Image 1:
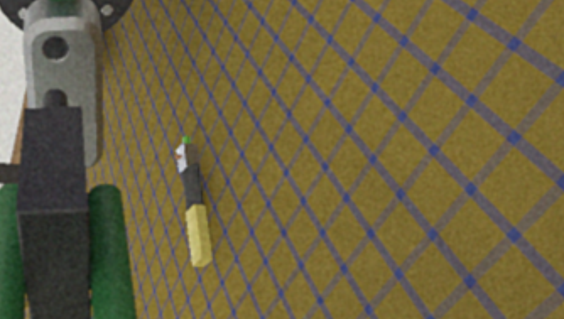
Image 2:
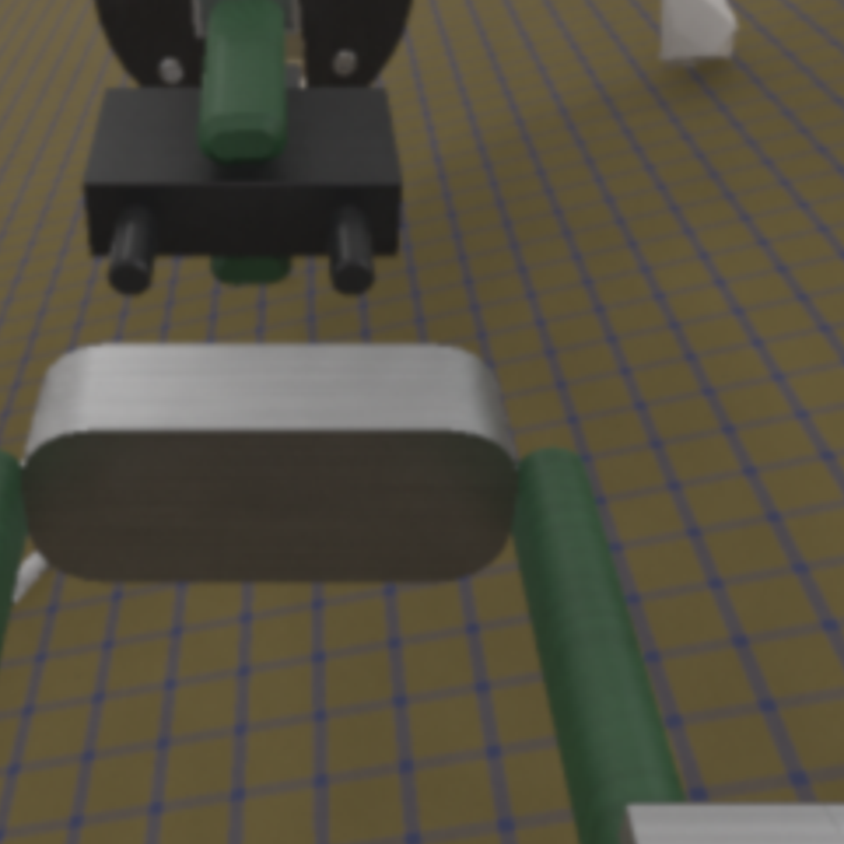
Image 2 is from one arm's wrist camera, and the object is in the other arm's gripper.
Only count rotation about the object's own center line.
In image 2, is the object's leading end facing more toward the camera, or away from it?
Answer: toward

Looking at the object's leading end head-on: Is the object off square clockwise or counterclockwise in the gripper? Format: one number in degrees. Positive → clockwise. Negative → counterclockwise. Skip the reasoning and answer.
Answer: 3
